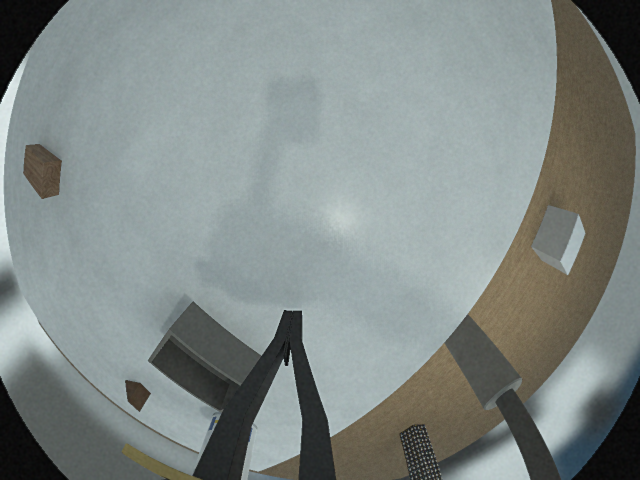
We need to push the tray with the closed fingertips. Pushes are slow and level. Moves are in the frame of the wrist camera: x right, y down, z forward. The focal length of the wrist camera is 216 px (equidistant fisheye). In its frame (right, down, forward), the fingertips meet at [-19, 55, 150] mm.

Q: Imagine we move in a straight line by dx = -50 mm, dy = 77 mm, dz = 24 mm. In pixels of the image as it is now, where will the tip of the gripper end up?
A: [249, 376]

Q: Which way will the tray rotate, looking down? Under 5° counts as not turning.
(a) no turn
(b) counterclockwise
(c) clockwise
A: c

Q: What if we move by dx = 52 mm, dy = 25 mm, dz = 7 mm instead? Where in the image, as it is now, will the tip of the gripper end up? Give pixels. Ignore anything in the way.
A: [361, 341]
